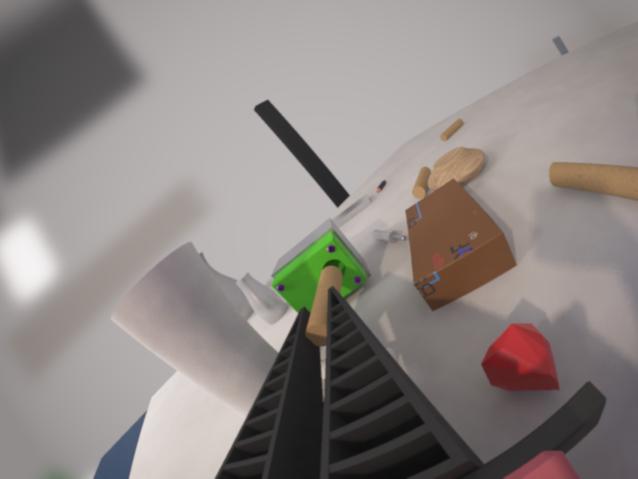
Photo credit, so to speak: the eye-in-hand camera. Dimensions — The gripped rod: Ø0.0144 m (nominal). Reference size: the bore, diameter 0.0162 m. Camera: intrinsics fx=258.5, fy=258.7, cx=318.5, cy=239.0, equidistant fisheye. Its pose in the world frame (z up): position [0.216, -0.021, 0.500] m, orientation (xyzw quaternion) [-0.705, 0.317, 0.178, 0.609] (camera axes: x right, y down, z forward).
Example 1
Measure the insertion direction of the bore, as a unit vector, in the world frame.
[0.30, 0.95, 0.00]
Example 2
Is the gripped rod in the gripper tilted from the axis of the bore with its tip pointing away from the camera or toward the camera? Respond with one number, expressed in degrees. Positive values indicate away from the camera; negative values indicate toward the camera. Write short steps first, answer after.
Tip at (331, 275)
50 mm back along its center line: (323, 322)
If it were straight, that would be at (335, 314)
The difference has a component of 7.0 px away from the camera
At about 1.67 px/mm, that's 7.0 / 1.67 = 4.2 mm
Its tail end leans asin(4.2 / 50) = 5° that way, so its tip points toward the camera
=> -5
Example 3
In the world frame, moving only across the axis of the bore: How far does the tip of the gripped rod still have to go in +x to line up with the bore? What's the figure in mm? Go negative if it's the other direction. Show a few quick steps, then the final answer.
Move right ≈ 2.2 mm, along [0.81, -0.26, -0.53]
Move away from the camera ≈ -1.2 mm, along [-0.50, 0.16, -0.85]
x: 2.2 × 0.81 + -1.2 × -0.5 = 2.4 mm
=> +2.4
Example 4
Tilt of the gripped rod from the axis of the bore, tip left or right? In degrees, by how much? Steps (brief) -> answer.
Tip at (331, 275)
50 mm back along its center line: (323, 322)
If it were straight, that would be at (335, 314)
The difference has a component of 13.7 px left
At about 2.0 px/mm, that's 13.7 / 2.0 = 6.8 mm
Its tail end leans asin(6.8 / 50) = 8° that way, so its tip points right
=> 8° right
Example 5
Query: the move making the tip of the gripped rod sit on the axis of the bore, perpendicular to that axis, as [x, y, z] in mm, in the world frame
[2.4, -0.8, -0.1]
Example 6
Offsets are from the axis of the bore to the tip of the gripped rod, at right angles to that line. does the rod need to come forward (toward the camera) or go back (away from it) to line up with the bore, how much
forward, 1.2 mm
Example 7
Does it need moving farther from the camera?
No.
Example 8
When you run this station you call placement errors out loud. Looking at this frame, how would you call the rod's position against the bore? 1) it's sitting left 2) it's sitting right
1
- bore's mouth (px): (334, 270)
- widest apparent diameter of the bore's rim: 23 px
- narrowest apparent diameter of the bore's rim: 21 px
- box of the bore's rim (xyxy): [322, 259, 345, 280]
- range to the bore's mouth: 17.9 cm
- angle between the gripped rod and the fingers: 9°
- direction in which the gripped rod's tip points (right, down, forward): [0.13, -0.35, 0.93]
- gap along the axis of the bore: 5.7 mm
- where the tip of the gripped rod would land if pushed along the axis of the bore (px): (331, 272)
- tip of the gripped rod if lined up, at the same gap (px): (334, 273)
